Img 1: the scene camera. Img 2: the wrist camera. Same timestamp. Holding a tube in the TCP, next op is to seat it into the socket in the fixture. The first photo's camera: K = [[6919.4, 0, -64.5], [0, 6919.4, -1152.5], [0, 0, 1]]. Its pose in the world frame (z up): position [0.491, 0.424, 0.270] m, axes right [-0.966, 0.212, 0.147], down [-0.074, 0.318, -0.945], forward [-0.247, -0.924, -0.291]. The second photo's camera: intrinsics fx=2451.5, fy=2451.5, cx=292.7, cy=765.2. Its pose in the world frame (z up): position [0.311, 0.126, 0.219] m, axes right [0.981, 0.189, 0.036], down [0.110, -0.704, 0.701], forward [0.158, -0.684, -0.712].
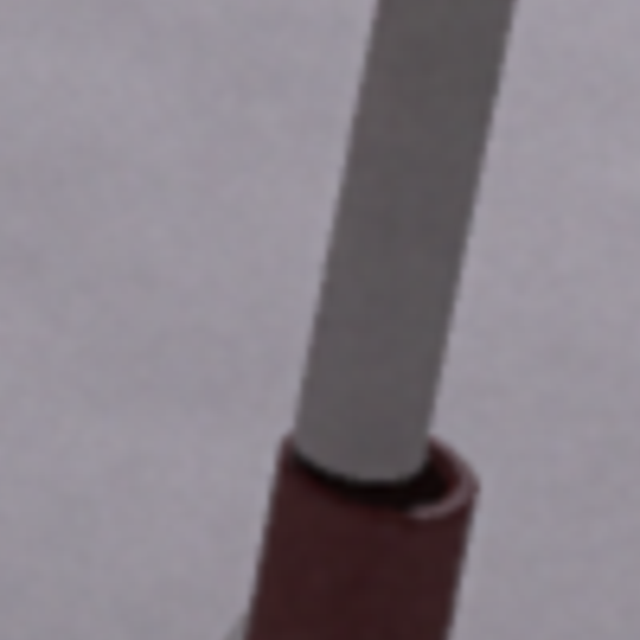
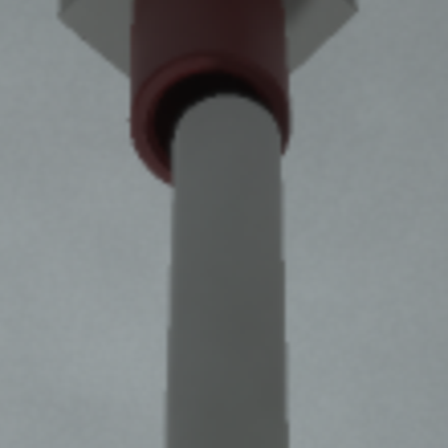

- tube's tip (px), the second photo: (227, 143)
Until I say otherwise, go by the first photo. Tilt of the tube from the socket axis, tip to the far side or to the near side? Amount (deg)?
1 deg to the near side
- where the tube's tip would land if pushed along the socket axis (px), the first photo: (355, 461)
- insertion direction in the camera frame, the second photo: [-0.04, -0.70, 0.71]
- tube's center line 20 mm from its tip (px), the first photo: (408, 190)
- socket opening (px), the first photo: (379, 466)
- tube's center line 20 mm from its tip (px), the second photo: (227, 273)
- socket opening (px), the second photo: (210, 127)
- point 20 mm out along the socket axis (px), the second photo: (213, 252)
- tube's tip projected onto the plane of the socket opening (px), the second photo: (227, 136)
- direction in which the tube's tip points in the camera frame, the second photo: [-0.02, -0.71, 0.70]
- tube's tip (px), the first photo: (358, 445)
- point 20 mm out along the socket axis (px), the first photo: (426, 214)
